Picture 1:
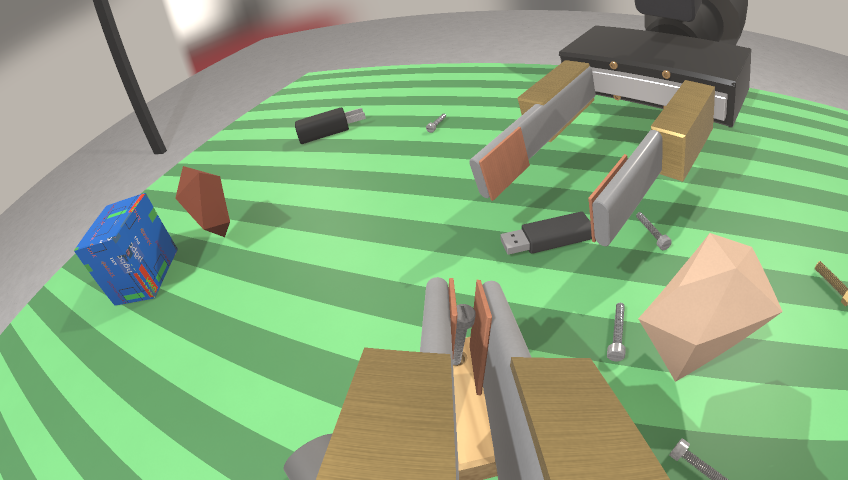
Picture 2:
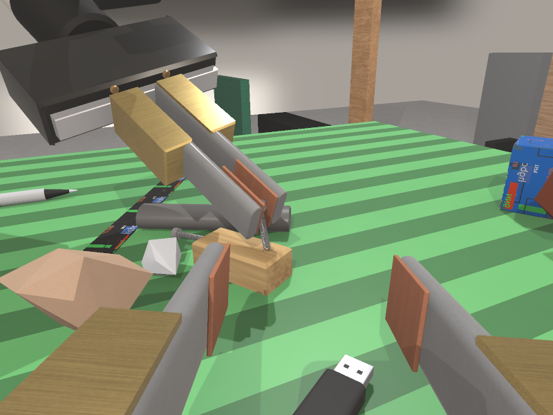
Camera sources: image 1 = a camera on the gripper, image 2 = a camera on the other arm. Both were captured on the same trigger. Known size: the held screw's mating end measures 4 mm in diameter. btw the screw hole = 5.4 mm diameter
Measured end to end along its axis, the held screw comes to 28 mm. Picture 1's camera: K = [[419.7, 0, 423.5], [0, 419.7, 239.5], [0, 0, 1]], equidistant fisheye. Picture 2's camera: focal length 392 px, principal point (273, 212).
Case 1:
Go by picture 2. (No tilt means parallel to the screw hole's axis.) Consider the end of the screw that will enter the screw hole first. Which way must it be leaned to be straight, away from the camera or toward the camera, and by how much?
Toward the camera, 7°
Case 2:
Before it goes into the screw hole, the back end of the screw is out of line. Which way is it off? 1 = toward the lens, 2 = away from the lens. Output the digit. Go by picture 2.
1
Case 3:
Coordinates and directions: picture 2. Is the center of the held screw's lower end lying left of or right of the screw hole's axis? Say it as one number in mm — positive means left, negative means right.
0
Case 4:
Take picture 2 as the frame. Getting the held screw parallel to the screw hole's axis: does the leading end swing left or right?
left
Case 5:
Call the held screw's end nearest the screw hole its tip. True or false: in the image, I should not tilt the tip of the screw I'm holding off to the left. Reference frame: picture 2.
False
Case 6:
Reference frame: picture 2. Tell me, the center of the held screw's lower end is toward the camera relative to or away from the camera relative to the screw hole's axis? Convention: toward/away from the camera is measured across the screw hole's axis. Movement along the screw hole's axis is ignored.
away
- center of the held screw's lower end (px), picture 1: (455, 360)
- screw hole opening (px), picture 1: (457, 358)
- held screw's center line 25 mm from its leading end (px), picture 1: (463, 317)
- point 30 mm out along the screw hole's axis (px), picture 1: (448, 305)
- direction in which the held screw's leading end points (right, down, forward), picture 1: [-0.04, 0.76, 0.65]
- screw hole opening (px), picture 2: (267, 249)
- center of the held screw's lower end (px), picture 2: (266, 247)
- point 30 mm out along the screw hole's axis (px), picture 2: (266, 196)
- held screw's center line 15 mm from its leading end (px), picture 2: (262, 223)
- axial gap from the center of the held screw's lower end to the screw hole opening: 0 mm
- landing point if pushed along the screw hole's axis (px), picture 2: (266, 247)
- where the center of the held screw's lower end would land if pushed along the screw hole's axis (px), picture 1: (455, 361)
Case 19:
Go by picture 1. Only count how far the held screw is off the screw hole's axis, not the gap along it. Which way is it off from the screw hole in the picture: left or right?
Left
